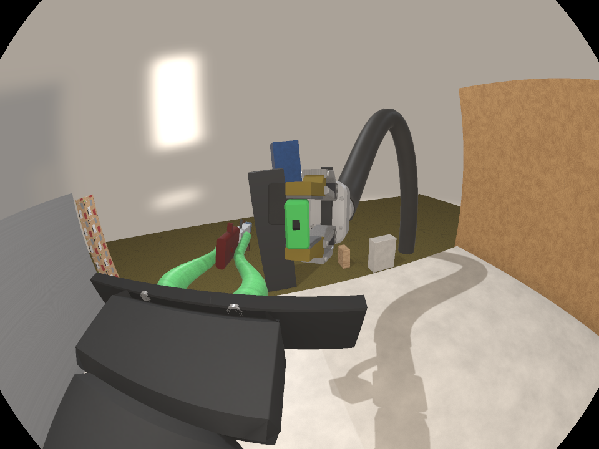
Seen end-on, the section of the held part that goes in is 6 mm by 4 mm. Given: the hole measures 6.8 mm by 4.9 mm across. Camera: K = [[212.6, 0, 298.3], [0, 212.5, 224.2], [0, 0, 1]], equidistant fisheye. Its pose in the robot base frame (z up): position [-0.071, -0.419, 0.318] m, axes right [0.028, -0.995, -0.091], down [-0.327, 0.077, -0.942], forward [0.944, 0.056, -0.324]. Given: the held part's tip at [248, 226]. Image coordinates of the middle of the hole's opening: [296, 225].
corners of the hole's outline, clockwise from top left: [292, 219], [299, 219], [300, 230], [292, 230]
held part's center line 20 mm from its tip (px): [239, 235]
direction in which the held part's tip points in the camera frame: [0.03, -0.24, 0.97]

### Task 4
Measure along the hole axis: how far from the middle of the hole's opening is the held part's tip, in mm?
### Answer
Hard to tell when looking along the axis: about 0 to 11 mm. A side view would settle it.
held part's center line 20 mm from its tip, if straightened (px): [239, 235]
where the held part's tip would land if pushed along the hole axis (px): [248, 226]

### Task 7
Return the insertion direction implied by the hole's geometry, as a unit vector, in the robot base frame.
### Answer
[1.00, 0.00, -0.09]

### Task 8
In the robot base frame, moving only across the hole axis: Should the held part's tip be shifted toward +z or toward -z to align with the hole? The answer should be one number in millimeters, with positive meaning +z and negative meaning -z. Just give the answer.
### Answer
-1.5

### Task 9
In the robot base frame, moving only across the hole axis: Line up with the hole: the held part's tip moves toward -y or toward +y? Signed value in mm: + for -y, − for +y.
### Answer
+30.7

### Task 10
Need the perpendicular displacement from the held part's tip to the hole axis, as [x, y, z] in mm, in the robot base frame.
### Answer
[-0.1, -30.7, -1.5]
